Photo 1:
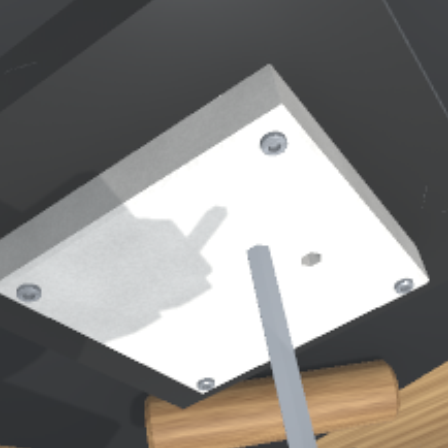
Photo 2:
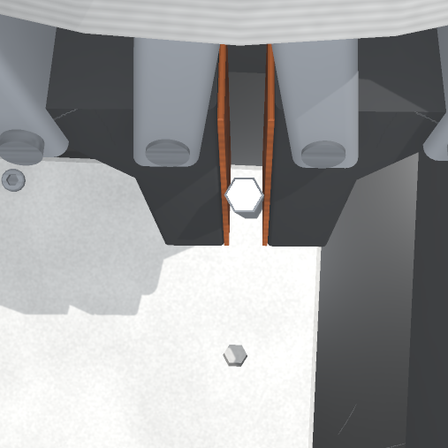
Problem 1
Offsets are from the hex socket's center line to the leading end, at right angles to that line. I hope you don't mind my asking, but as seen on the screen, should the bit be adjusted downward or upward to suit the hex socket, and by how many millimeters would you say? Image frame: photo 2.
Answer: Downward, 31.2 mm
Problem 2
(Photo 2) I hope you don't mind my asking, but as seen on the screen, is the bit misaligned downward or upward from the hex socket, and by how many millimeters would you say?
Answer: Upward, 31.2 mm
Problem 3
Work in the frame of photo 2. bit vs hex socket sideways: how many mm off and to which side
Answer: 3.4 mm, right
